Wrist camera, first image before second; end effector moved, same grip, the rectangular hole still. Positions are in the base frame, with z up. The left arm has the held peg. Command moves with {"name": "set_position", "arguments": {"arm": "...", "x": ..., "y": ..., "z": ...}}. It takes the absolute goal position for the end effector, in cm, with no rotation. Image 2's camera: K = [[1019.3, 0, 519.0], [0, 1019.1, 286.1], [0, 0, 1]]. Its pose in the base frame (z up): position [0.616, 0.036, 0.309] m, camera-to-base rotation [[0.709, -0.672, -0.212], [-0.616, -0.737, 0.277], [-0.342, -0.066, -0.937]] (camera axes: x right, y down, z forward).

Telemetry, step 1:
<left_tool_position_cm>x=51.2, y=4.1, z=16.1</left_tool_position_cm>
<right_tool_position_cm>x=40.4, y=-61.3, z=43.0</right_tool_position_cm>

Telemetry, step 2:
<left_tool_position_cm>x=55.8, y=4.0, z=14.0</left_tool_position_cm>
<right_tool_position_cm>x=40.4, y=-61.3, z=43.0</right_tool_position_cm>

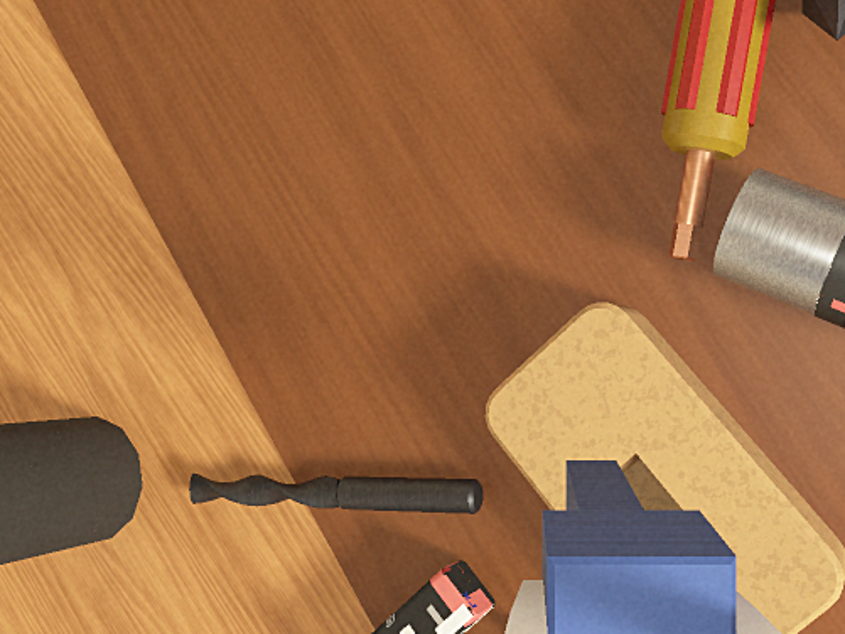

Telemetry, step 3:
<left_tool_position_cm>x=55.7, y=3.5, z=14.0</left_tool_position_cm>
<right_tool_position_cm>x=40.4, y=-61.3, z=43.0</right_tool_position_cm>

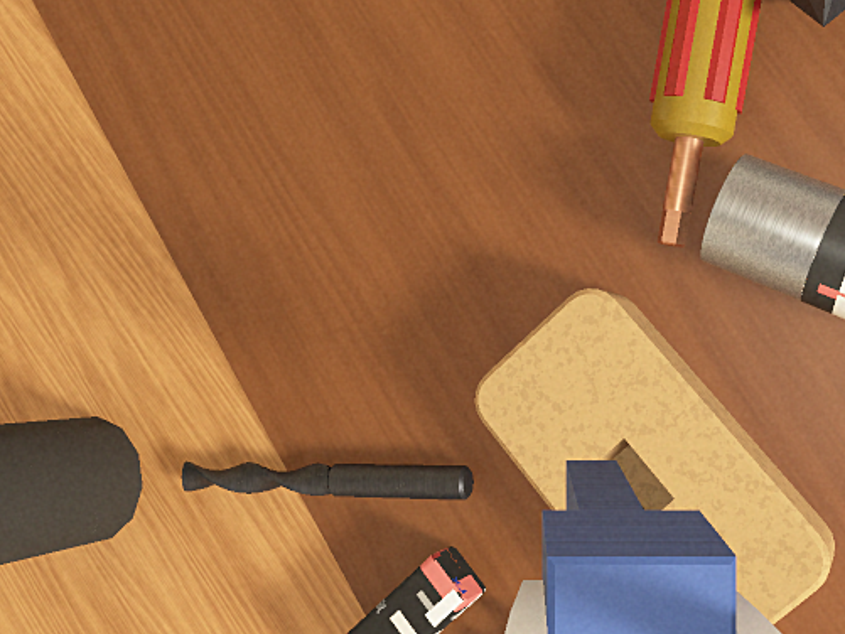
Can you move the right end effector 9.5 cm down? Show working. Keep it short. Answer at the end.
Now at x=40.4, y=-61.3, z=43.0
Move by x=0.0, y=0.0, z=-9.5
x: 40.4 + 0.0 = 40.4
y: -61.3 + 0.0 = -61.3
z: 43.0 - 9.5 = 33.5
Answer: {"name": "set_position", "arguments": {"arm": "right", "x": 40.4, "y": -61.3, "z": 33.5}}
